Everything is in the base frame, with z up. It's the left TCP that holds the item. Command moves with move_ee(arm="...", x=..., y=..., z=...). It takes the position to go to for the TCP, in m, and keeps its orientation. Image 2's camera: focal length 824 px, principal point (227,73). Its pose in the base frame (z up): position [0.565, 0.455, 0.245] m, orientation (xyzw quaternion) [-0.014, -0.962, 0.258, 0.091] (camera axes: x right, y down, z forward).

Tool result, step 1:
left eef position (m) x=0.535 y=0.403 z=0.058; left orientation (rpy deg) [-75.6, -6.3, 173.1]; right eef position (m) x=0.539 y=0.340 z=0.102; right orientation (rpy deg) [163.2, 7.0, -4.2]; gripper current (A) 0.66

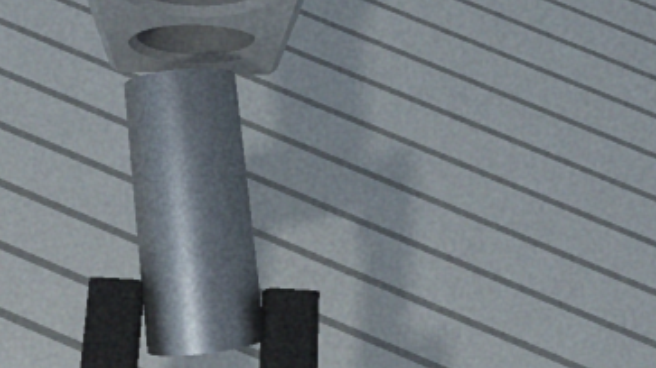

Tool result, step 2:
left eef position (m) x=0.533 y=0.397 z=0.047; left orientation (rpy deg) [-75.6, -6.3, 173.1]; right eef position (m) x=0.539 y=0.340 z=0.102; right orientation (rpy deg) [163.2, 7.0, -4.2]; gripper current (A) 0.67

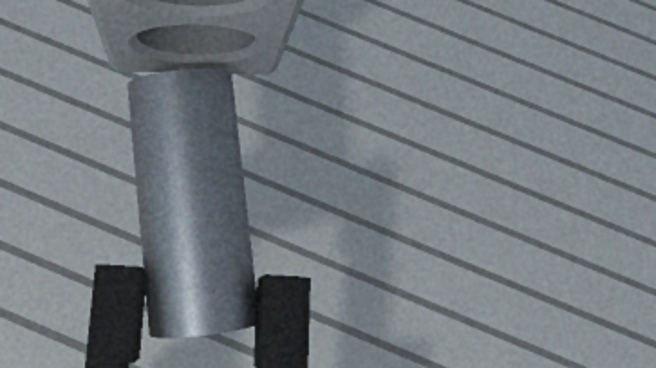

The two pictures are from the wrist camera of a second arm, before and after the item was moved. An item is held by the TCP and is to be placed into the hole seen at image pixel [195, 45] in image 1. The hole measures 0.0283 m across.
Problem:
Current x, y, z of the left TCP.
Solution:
x=0.533 y=0.397 z=0.047
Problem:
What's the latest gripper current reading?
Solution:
0.67 A
